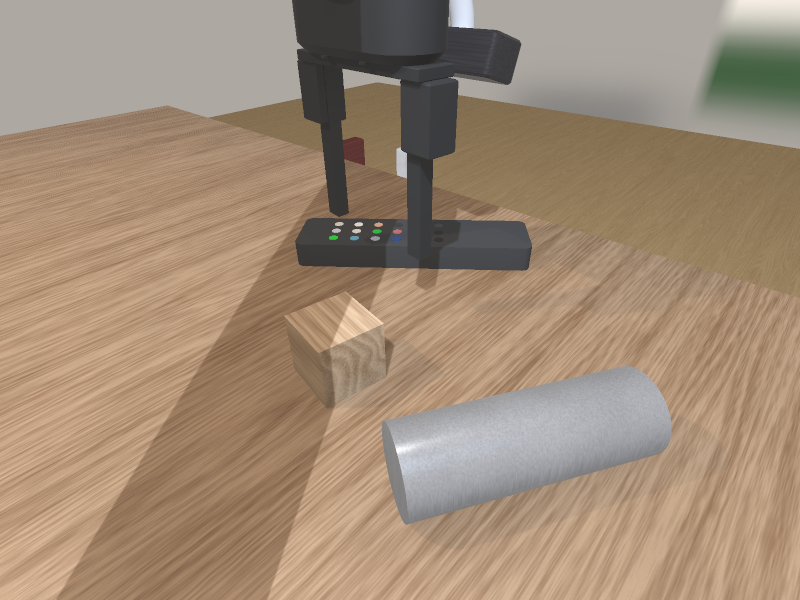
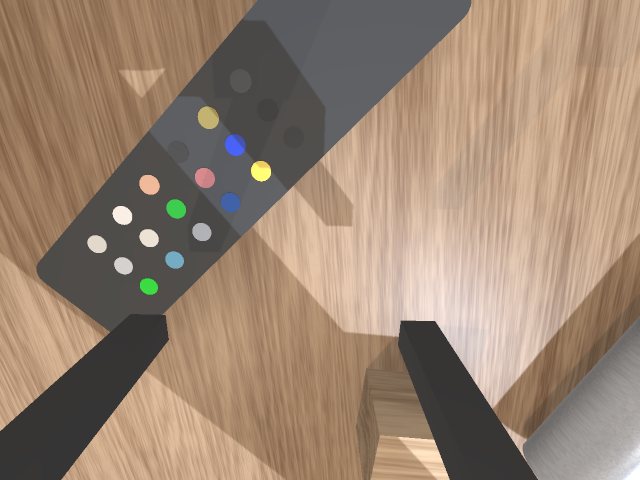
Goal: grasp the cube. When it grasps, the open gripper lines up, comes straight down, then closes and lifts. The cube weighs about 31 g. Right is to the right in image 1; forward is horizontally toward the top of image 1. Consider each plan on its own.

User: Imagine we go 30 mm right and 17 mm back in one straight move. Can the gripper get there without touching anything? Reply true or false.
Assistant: true

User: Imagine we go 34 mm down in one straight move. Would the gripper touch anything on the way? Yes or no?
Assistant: Yes

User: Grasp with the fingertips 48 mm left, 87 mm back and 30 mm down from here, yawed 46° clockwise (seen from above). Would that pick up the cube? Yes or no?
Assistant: No
